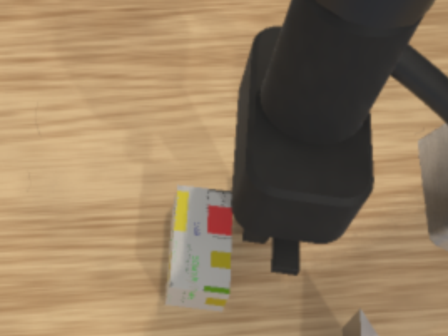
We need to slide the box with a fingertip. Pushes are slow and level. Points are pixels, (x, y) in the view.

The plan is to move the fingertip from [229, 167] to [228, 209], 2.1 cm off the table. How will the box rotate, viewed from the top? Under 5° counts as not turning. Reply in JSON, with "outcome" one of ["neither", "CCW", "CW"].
{"outcome": "CW"}
